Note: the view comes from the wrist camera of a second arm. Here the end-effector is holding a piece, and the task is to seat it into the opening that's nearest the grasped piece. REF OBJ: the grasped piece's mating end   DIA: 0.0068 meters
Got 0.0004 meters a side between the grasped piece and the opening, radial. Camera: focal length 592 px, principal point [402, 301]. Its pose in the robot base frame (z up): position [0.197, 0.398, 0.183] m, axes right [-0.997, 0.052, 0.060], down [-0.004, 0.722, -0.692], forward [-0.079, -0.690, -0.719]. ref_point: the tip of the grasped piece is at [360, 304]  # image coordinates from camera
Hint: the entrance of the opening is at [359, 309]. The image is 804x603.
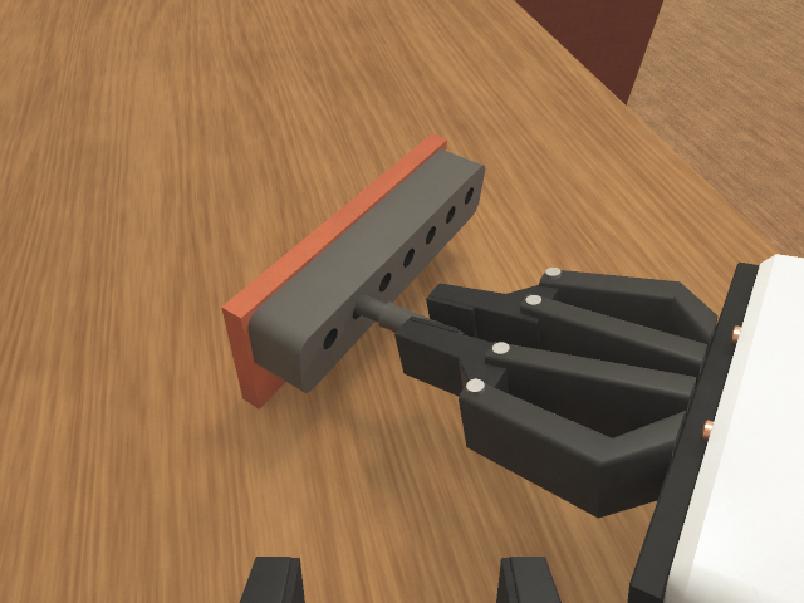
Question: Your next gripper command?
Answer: Tilt the piece's tail end 4.4 degrees toward the bottom of the picture, pivoting on its tip. Shift the piece 2 mm toward the bottom of the picture and 2 mm to the far side. Then slide it straight in.

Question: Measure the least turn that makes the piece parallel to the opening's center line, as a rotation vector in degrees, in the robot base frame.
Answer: [-2, -2, -3]

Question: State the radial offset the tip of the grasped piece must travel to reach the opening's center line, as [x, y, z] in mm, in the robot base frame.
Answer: [-0.1, -0.1, -2.8]

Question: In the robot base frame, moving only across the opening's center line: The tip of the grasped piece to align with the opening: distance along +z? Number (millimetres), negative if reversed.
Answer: -3
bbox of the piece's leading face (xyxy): [354, 294, 365, 313]
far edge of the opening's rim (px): [363, 311]
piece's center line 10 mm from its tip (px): [386, 314]
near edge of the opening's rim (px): [355, 307]
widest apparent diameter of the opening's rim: 23 px
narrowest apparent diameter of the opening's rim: 9 px
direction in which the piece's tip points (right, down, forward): [-0.87, -0.35, 0.34]
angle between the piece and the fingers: 13.6 degrees

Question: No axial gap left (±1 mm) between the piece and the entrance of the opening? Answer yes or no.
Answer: yes
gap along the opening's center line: 0 mm
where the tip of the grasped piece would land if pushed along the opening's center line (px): [359, 303]
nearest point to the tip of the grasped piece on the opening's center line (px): [360, 309]
